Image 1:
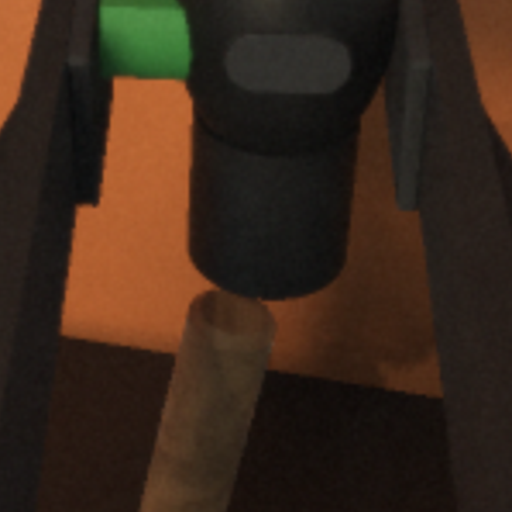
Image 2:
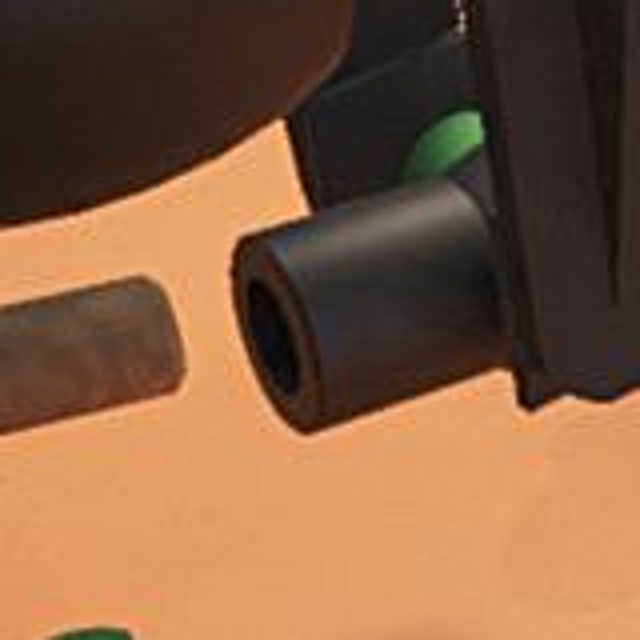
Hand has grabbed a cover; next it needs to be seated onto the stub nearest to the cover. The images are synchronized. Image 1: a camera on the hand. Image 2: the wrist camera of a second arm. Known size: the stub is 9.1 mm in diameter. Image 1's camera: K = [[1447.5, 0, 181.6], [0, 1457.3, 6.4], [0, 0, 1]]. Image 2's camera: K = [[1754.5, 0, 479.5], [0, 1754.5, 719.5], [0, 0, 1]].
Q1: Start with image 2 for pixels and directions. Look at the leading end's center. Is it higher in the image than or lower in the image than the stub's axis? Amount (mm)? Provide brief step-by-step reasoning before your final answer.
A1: Leading end at (272, 338), stub at (173, 331)
Gap along the axis ≈ 7.1 mm
Pushed straight on, it lands at (182, 359)
Its miss has a component of 30.0 px down in the image
Scale that way ≈ 13.74 px/mm
Offset = 30.0 / 13.74 = 2.2 mm
Answer: lower, 2.2 mm

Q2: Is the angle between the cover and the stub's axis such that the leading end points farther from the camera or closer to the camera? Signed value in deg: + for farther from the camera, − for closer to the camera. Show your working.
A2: Leading end at (272, 338)
10 mm back along its center line: (388, 300)
If it were straight, that would be at (396, 308)
The difference has a component of 4.5 px farther from the camera
At about 3.38 px/mm, that's 4.5 / 3.38 = 1.3 mm
Its tail end leans asin(1.3 / 10) = 7° that way, so its leading end points closer to the camera
Answer: -7

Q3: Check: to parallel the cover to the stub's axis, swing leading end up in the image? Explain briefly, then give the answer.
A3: Leading end at (272, 338)
10 mm back along its center line: (388, 300)
If it were straight, that would be at (396, 308)
The difference has a component of 9.4 px up in the image
At about 13.25 px/mm, that's 9.4 / 13.25 = 0.7 mm
Its tail end leans asin(0.7 / 10) = 4° that way, so its leading end points down in the image
Answer: yes
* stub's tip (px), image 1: (234, 311)
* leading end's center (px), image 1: (266, 249)
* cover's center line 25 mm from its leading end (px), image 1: (282, 28)
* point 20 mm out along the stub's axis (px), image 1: (277, 148)
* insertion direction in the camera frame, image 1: [-0.18, 0.86, 0.48]
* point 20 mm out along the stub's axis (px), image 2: (422, 272)
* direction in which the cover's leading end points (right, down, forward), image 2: [-0.86, 0.37, -0.35]
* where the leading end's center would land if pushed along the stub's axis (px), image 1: (251, 304)

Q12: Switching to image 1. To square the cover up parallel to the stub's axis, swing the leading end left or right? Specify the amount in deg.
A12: left, 9°

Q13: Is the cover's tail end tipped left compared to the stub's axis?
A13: yes
